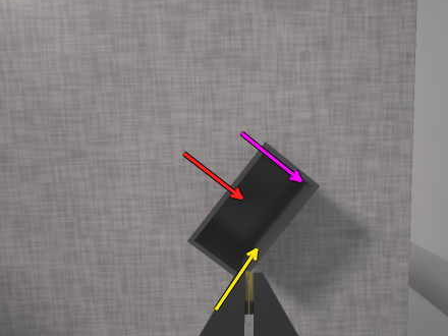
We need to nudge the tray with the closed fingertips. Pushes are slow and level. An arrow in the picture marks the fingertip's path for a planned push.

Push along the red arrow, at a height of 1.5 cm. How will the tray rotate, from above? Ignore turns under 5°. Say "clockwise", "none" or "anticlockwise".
none
